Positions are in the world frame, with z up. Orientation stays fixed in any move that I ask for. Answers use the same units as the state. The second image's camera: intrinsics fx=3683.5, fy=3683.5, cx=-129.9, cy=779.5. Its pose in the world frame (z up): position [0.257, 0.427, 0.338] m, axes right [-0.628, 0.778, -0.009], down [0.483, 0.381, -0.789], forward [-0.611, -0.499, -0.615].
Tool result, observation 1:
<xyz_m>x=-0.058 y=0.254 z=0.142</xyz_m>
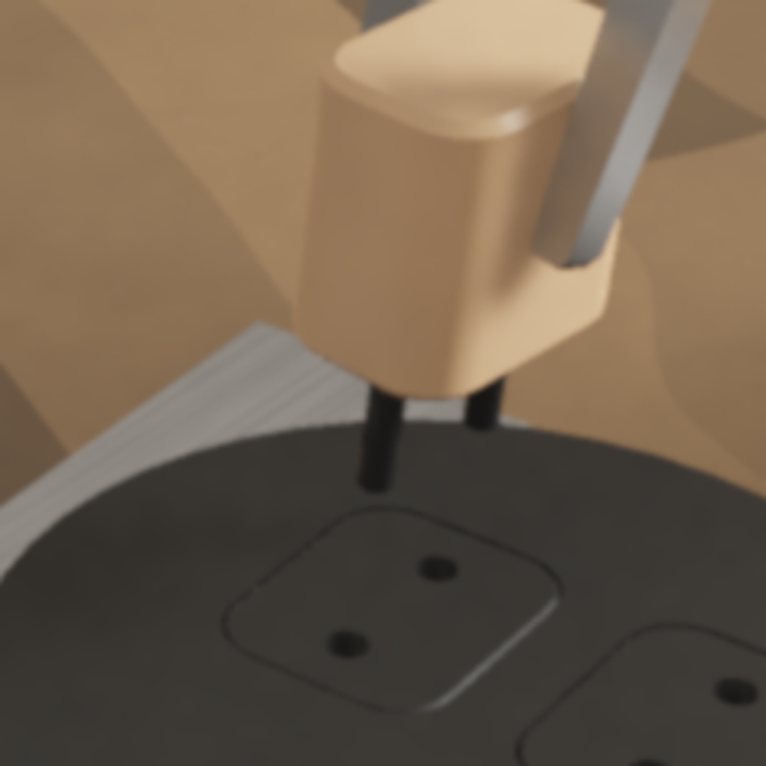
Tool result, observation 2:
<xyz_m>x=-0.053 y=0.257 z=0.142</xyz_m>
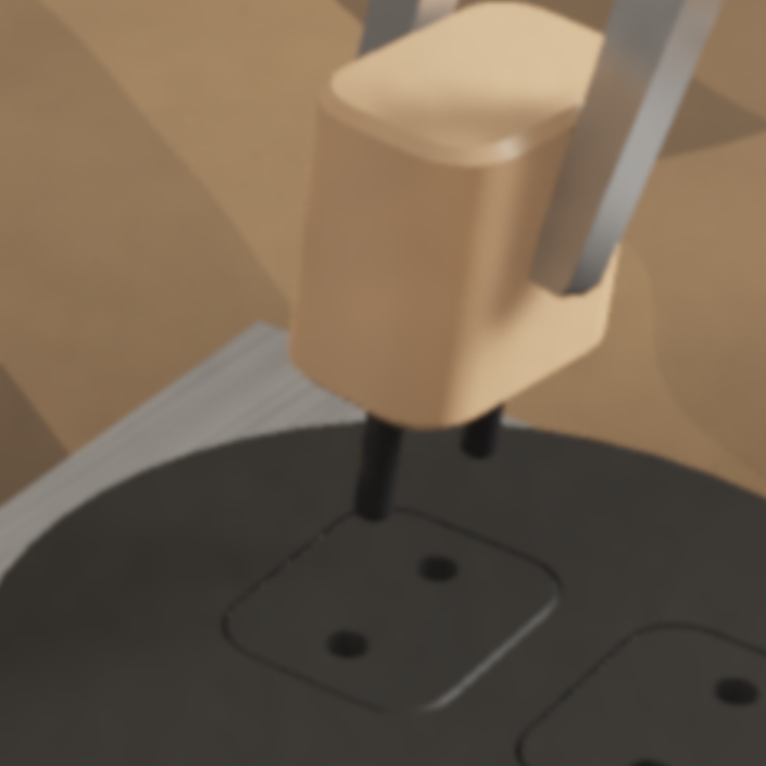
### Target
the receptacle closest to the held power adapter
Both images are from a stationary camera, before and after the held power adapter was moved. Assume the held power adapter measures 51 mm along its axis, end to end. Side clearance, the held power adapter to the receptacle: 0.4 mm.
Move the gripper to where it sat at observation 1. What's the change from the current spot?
x=-0.005 y=-0.003 z=0.000
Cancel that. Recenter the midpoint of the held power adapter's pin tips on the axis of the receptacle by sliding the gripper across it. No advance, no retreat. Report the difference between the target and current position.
x=0.005 y=0.000 z=0.000
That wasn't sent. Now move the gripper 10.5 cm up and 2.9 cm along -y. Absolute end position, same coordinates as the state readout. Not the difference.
x=-0.053 y=0.228 z=0.247
